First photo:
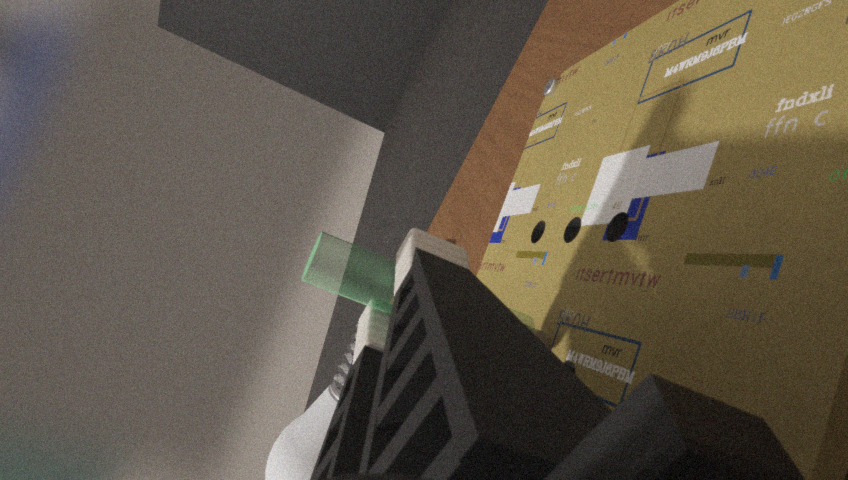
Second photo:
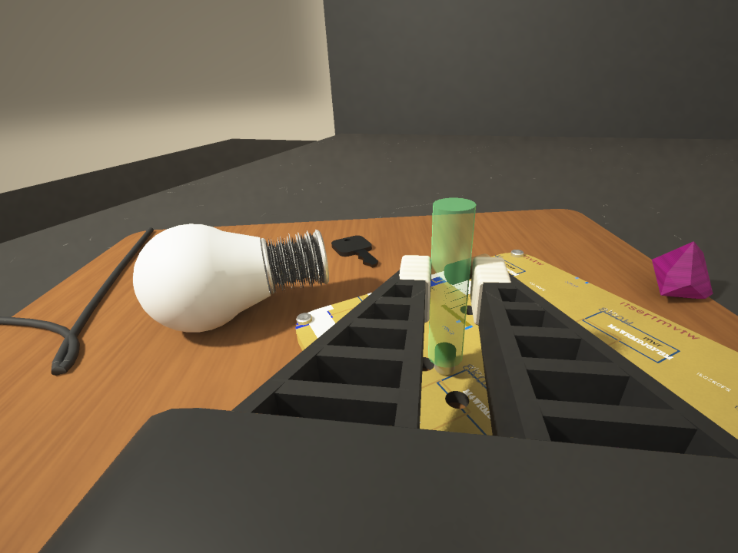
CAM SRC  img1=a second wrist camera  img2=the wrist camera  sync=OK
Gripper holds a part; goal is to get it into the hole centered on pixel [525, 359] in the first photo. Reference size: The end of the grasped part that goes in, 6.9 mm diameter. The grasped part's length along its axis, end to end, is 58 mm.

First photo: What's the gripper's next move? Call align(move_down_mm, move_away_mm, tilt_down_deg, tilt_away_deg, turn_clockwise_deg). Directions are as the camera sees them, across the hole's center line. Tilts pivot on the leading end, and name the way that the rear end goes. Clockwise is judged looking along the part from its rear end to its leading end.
align(4.3, 5.9, 0, 0, 0)
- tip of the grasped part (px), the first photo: [541, 346]
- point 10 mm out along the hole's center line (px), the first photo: [491, 346]
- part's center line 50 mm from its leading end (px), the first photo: [345, 269]
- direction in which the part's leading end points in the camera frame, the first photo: [0.89, 0.38, 0.24]
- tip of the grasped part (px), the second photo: [444, 368]
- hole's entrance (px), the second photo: [423, 364]
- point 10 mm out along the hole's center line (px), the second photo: [424, 341]
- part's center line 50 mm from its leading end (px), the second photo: [452, 231]
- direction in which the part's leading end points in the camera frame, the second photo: [0.05, 0.87, 0.48]
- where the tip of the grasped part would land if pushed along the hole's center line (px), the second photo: [444, 370]
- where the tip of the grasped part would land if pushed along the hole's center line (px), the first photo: [543, 347]
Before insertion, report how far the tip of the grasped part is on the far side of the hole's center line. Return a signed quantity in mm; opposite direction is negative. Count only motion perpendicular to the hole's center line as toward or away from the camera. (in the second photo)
-2
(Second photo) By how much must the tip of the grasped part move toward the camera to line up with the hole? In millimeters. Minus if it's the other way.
-2
